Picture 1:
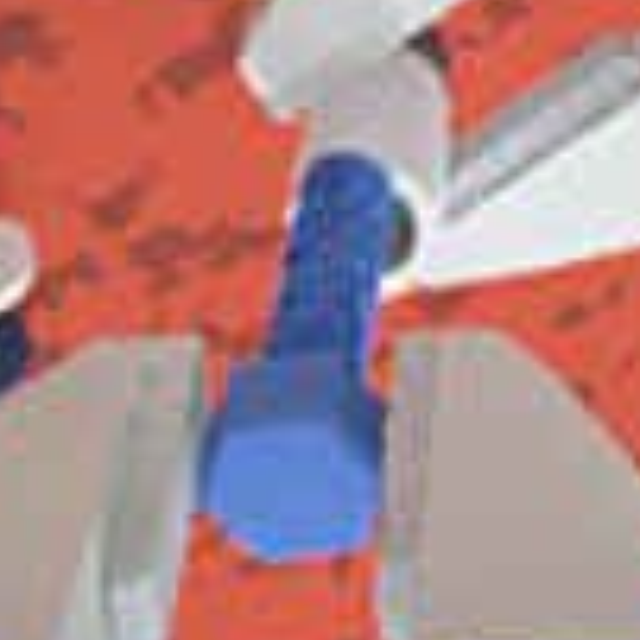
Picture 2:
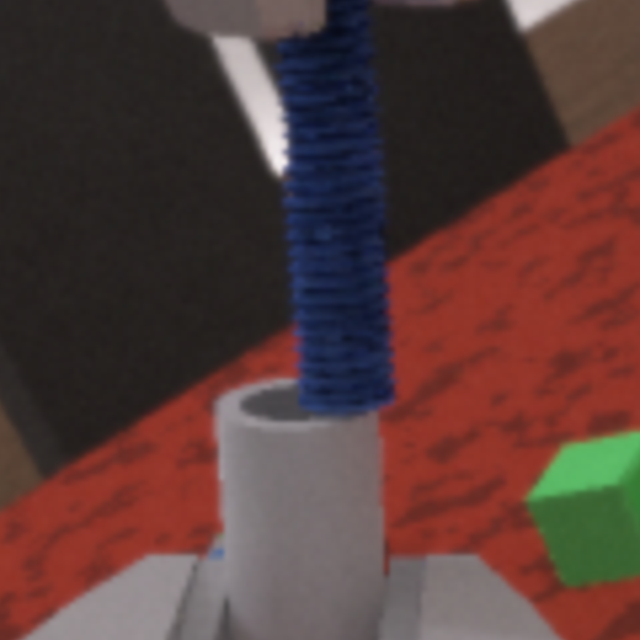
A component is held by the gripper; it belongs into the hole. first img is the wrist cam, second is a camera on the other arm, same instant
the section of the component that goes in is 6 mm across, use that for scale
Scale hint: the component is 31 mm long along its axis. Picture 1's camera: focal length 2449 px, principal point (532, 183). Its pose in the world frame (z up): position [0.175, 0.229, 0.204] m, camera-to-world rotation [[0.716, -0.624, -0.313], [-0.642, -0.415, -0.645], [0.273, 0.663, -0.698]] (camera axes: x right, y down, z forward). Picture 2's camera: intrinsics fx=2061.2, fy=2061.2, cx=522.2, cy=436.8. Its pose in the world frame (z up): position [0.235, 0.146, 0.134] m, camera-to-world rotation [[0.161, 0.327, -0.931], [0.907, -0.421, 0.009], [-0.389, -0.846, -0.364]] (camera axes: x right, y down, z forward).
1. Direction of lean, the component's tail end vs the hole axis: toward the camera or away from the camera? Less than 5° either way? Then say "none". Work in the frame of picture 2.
none

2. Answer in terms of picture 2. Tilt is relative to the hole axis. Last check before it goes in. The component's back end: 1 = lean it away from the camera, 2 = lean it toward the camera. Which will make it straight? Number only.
2

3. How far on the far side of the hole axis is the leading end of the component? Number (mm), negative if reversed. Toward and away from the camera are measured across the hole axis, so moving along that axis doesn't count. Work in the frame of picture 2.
-1.4

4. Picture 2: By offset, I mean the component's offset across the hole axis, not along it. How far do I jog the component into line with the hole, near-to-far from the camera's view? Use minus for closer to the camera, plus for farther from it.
+1.4 mm
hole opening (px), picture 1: (364, 232)
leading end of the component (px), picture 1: (347, 189)
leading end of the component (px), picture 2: (348, 401)
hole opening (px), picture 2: (297, 402)
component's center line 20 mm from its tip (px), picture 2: (326, 59)
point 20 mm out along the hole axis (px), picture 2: (279, 65)
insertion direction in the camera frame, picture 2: [0.01, 0.94, 0.33]
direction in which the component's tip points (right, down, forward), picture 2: [0.04, 0.96, 0.27]
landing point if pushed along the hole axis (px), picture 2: (348, 407)
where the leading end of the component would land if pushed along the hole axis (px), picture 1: (347, 187)

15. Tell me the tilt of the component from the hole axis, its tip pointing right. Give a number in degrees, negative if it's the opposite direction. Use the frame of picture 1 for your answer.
2
